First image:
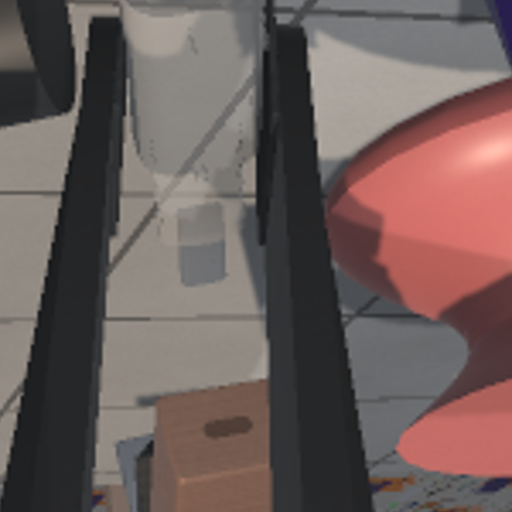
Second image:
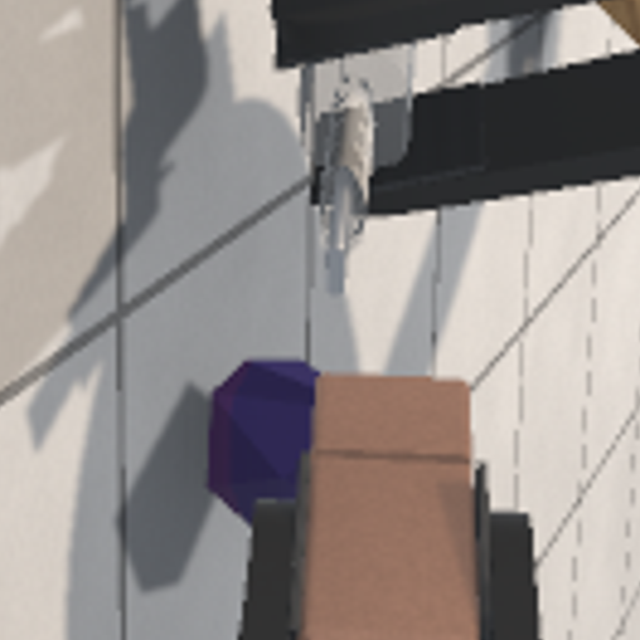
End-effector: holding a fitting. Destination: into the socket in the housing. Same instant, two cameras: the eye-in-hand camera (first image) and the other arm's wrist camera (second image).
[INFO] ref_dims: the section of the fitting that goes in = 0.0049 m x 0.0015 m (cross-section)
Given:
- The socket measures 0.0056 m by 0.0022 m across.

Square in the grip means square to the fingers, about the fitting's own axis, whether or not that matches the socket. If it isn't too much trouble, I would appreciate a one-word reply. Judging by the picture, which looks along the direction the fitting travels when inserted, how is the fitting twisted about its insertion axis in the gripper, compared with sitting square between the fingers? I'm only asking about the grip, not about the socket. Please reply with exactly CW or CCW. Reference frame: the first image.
CCW
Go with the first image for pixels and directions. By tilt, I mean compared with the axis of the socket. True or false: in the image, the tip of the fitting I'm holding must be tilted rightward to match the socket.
False
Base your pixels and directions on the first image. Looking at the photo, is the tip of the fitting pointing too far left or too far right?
It's pointing too far right.
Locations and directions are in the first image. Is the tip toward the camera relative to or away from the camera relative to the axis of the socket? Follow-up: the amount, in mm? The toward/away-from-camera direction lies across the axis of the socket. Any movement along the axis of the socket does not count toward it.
3.4 mm away
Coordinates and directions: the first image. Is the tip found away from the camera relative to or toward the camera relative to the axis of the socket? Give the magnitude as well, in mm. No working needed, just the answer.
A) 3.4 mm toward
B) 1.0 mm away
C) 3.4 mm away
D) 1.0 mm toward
C
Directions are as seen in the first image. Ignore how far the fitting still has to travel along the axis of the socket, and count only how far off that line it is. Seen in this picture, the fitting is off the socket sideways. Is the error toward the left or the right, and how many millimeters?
Toward the left, 4.1 mm
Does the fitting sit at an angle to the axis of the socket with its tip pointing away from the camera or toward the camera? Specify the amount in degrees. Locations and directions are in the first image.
4° away
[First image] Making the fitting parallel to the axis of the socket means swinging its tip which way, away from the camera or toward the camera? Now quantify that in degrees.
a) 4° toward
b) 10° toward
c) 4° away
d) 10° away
a
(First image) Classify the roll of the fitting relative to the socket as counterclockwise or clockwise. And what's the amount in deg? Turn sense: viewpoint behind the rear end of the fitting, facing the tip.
2° clockwise
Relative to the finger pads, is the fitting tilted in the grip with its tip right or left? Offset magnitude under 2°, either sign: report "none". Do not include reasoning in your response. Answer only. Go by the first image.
Right
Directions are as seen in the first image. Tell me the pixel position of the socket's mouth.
(227, 427)
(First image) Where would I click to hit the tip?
(203, 278)
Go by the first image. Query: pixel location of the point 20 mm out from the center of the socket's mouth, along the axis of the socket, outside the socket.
(239, 317)
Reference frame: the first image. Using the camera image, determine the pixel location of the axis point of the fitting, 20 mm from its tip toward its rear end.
(197, 159)
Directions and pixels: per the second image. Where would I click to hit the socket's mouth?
(388, 455)
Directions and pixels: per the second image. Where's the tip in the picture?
(334, 272)
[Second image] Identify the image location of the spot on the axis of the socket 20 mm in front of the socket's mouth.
(389, 311)
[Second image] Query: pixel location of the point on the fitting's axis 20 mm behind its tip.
(350, 139)
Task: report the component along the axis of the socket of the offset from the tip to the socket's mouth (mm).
21.2
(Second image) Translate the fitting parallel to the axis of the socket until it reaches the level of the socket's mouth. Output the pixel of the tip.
(326, 421)
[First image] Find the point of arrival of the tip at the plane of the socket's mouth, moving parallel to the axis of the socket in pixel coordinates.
(194, 395)
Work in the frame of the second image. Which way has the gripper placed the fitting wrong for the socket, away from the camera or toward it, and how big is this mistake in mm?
Toward the camera, 2.8 mm.
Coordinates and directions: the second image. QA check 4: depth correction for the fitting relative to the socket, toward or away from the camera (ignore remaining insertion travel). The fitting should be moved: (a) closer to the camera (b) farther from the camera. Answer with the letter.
b
